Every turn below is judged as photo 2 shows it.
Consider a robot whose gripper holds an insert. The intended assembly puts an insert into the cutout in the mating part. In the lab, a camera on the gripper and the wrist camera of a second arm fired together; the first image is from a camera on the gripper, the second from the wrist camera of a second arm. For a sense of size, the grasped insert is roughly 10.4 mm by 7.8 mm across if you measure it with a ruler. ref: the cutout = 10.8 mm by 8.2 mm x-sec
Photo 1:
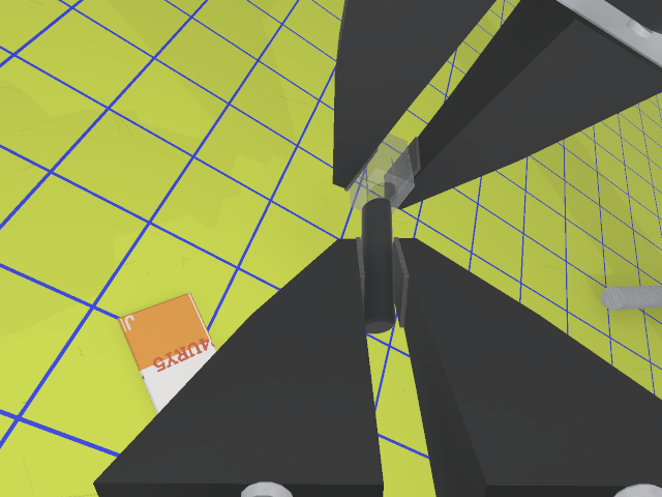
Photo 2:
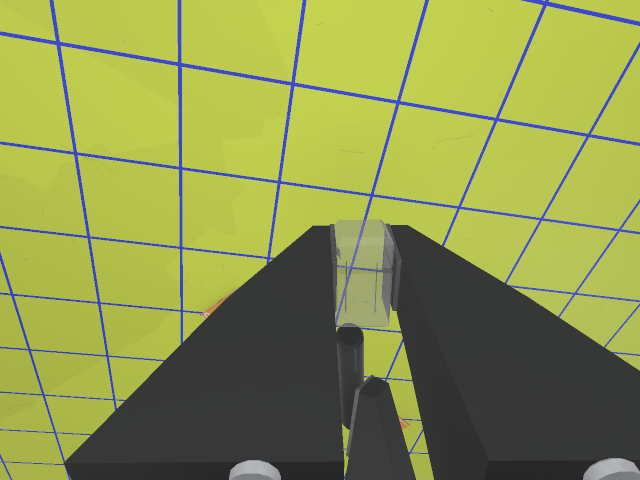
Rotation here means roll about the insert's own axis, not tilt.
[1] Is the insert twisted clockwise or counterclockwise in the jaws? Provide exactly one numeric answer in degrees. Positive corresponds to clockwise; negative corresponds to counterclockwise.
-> -28
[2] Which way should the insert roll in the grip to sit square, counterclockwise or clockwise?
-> Clockwise
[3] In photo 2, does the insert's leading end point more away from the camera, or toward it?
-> Toward
